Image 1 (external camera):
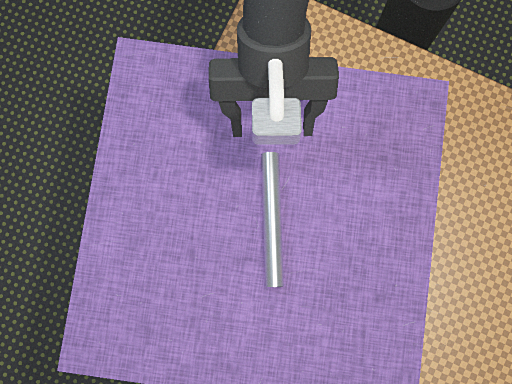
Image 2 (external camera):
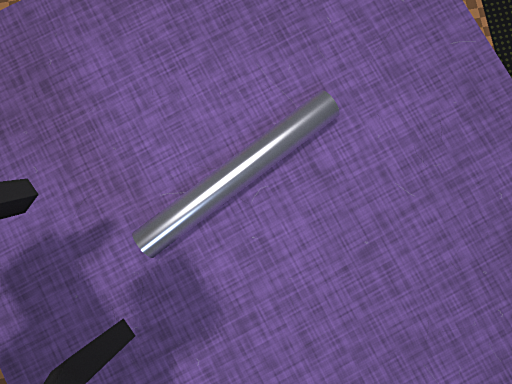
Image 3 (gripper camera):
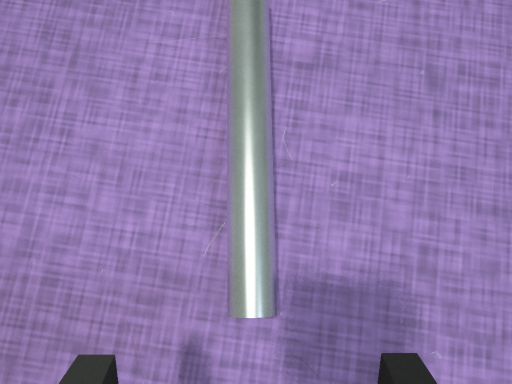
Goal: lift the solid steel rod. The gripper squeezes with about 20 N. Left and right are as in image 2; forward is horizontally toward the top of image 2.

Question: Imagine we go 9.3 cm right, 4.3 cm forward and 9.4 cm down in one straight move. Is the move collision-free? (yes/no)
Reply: no
